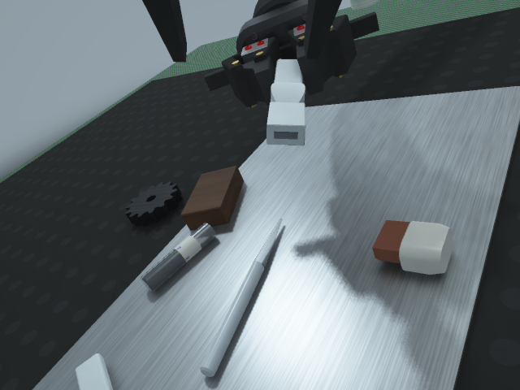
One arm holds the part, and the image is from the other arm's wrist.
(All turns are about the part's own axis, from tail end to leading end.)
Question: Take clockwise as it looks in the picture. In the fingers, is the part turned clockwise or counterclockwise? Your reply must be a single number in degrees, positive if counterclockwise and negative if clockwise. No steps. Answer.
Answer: -20.6
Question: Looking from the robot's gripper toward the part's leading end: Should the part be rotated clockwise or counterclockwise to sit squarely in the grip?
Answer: clockwise
